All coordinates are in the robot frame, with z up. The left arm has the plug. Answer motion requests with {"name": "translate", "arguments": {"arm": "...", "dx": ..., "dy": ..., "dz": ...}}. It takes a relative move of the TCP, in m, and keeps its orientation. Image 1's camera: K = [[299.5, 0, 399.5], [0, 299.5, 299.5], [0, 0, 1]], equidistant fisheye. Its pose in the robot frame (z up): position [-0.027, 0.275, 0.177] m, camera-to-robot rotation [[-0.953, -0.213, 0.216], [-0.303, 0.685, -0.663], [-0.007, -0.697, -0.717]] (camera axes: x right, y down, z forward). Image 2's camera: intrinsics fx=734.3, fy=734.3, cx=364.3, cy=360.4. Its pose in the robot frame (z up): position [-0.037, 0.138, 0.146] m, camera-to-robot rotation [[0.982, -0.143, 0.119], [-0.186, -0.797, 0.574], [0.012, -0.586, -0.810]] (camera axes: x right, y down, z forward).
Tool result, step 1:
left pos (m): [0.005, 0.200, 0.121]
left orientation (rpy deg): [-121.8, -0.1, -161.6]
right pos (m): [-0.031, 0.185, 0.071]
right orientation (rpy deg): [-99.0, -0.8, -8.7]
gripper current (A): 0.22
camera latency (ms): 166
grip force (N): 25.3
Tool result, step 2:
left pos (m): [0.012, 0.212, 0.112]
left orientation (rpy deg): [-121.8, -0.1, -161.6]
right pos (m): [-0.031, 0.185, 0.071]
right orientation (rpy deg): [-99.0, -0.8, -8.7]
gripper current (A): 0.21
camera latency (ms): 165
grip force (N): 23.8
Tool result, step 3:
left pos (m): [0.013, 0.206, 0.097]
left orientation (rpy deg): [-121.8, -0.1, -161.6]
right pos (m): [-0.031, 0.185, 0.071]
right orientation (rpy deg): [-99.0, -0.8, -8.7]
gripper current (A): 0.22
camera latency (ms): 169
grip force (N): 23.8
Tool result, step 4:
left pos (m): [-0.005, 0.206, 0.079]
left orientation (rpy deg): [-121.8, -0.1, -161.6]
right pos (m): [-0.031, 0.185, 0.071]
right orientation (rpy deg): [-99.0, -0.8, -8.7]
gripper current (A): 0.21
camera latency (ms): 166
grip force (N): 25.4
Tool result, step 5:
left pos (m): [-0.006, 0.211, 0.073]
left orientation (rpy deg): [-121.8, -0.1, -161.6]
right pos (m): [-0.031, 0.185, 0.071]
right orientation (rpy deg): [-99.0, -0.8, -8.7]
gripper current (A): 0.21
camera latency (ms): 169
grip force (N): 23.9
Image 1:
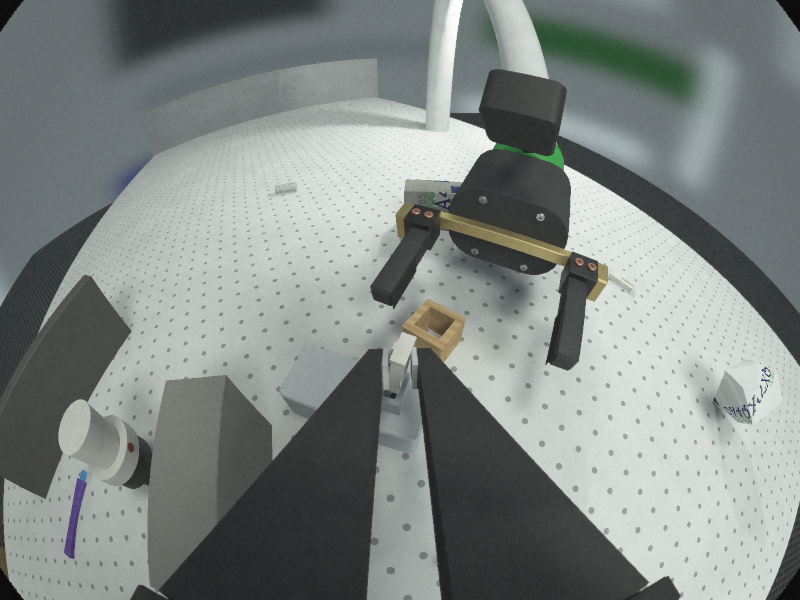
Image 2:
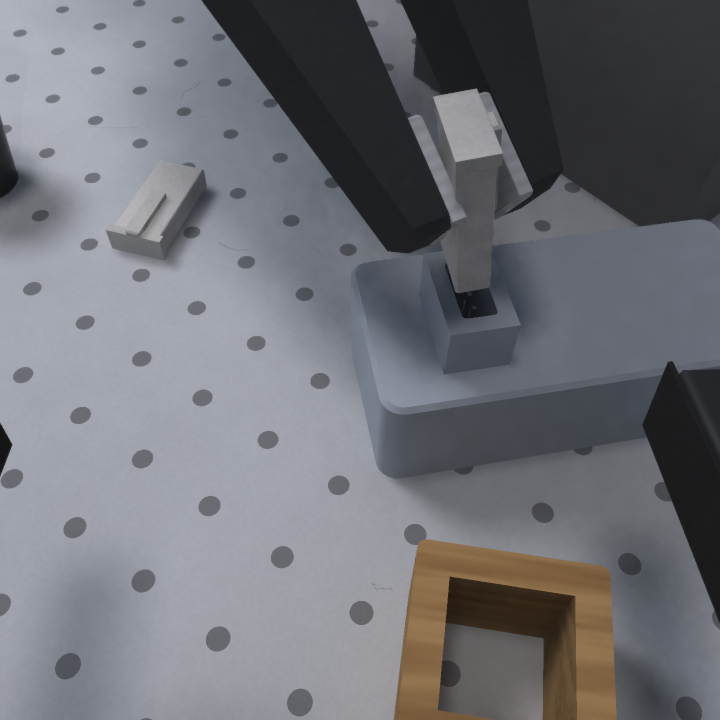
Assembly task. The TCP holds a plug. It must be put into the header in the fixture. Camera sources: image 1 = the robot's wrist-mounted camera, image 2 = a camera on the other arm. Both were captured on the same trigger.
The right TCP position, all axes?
[-0.031, 0.185, 0.071]
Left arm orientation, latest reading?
[-121.8, -0.1, -161.6]
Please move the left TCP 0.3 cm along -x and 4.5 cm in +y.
{"name": "translate", "arguments": {"arm": "left", "dx": -0.003, "dy": 0.045, "dz": 0.000}}
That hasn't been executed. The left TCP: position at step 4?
[-0.005, 0.206, 0.079]
